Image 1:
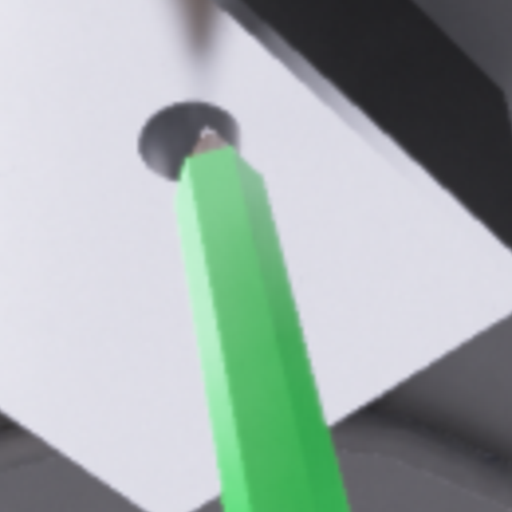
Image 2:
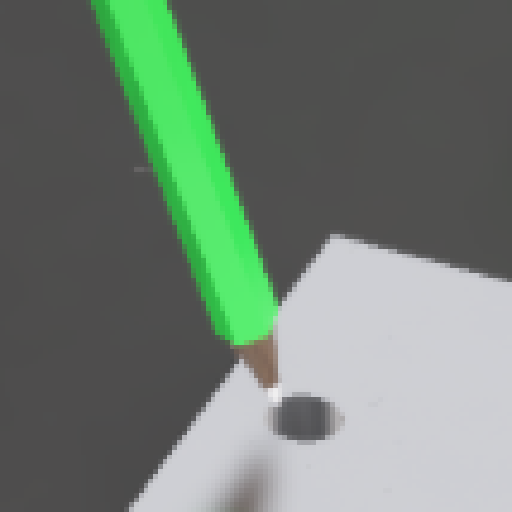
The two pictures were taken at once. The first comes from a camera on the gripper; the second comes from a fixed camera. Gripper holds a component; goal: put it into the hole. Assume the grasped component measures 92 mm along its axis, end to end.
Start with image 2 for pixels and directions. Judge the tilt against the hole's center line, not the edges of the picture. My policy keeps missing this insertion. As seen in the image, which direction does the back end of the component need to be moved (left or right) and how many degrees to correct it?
Right, 17 degrees
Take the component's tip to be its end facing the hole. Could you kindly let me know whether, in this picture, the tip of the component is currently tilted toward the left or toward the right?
The tip is tilted toward the right.
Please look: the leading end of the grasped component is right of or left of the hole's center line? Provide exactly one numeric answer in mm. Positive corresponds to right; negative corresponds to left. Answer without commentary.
-3.2
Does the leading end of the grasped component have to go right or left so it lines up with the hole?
Right
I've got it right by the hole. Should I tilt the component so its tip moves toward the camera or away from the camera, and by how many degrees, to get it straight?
Tip toward the camera, 9°
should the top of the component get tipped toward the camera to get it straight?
no
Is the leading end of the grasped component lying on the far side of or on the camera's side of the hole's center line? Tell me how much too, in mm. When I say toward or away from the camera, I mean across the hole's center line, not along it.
0.3 mm to the camera's side
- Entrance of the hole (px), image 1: [190, 142]
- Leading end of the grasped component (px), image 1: [207, 132]
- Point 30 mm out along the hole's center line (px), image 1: [213, 390]
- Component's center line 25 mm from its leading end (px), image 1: [231, 247]
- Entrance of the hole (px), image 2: [304, 418]
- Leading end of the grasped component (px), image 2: [277, 402]
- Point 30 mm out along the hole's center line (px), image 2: [317, 200]
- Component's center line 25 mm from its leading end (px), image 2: [219, 245]
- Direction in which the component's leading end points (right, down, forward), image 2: [0.27, 0.65, 0.71]
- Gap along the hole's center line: 2.3 mm
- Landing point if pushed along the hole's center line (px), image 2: [276, 418]
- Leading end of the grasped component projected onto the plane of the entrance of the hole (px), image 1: [205, 115]
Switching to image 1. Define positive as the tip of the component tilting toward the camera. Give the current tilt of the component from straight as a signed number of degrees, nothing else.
-19
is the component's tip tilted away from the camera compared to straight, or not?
yes
